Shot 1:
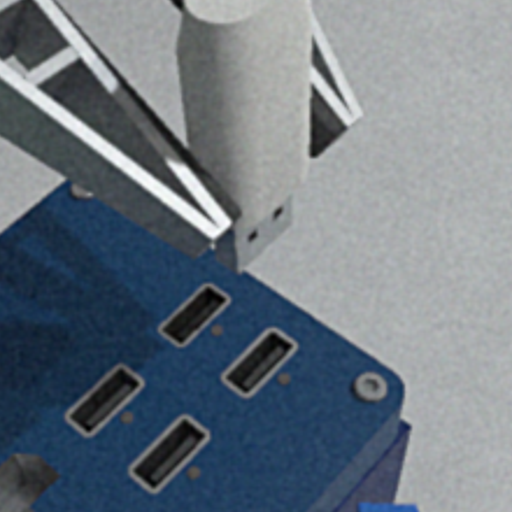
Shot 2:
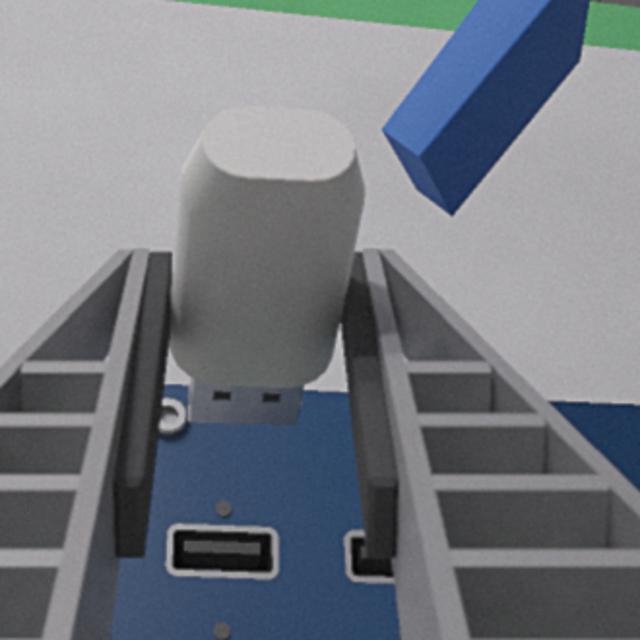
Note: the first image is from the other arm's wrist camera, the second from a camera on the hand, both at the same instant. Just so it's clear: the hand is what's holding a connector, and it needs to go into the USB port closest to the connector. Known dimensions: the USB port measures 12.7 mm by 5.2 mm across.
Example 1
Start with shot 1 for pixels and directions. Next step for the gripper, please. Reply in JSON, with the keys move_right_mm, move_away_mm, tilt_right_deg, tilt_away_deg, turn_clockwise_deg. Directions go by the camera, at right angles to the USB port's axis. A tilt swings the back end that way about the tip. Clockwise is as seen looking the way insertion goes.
{"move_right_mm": 0.0, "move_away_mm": -0.1, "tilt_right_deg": 0, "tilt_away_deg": 0, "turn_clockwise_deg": 0}
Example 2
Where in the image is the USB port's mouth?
(259, 362)
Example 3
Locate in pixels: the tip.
(254, 241)
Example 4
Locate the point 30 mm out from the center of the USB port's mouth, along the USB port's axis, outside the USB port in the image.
(254, 257)
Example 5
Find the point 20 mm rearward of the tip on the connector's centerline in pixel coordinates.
(249, 143)
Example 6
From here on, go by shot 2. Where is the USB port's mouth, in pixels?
(222, 551)
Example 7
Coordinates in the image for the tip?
(242, 406)
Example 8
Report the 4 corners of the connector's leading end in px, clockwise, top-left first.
(189, 385), (296, 390), (297, 427), (187, 423)
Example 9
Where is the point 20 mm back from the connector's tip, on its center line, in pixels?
(257, 299)
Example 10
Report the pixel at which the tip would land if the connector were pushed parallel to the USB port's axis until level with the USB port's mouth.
(222, 551)
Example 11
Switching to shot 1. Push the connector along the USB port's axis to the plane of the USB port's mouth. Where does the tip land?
(259, 361)
